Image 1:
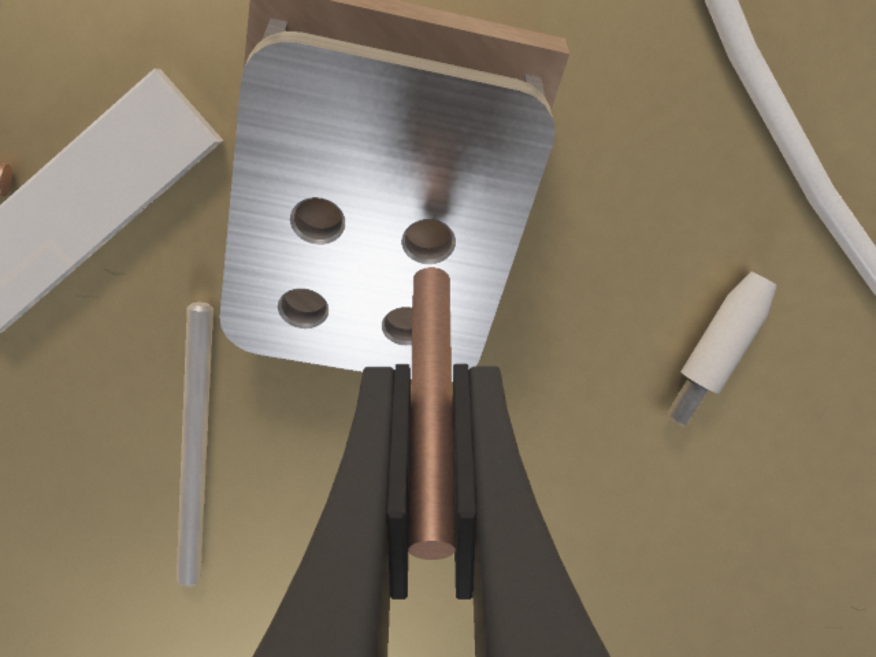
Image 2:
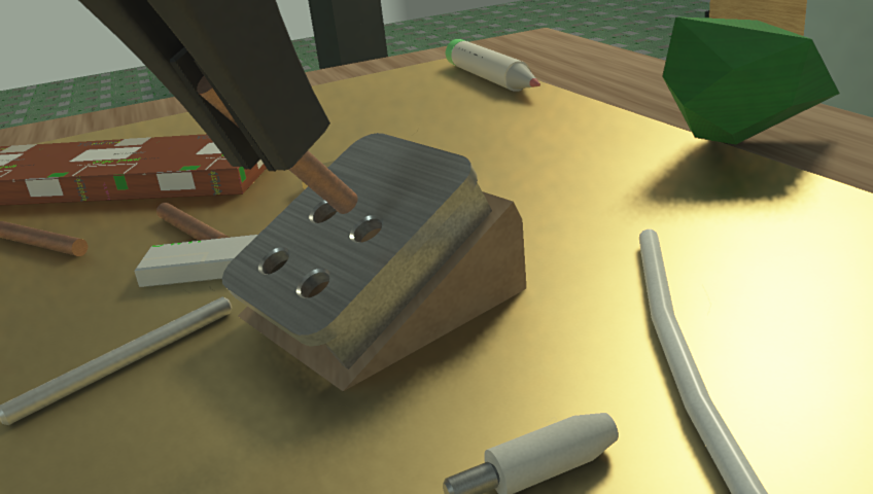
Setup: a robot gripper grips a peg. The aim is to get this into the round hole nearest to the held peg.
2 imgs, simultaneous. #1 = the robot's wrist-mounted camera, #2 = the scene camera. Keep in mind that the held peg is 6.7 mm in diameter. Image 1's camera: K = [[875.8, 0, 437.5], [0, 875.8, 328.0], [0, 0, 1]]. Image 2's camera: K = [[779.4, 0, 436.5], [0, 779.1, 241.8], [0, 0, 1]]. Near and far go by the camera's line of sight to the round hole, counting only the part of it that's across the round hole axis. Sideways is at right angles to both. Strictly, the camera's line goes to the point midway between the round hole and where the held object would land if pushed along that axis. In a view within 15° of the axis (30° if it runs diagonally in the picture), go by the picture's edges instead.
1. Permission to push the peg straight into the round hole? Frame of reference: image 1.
Not yet. Tilt the peg's back end 13° closer to the camera, pivoting on its tip. Then push it straight in.
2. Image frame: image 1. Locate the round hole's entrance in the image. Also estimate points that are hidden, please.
(428, 242)
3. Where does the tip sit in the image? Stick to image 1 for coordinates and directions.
(431, 279)
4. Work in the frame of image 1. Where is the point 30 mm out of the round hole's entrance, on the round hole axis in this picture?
(427, 345)
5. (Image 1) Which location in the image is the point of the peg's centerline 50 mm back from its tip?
(431, 543)
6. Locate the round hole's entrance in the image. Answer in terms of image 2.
(366, 228)
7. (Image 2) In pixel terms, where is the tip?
(347, 203)
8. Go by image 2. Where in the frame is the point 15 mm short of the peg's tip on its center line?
(312, 172)
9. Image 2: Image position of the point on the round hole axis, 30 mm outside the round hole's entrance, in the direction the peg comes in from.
(310, 147)
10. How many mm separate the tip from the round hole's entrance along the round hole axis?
10.8 mm
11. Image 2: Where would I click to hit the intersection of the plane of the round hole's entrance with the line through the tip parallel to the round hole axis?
(366, 230)
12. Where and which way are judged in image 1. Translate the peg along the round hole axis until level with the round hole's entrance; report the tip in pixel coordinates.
(431, 245)
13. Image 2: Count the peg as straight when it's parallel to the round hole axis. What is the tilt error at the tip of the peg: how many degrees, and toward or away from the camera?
7° away from the camera
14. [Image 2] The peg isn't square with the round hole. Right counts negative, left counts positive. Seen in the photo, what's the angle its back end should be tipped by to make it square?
-11°
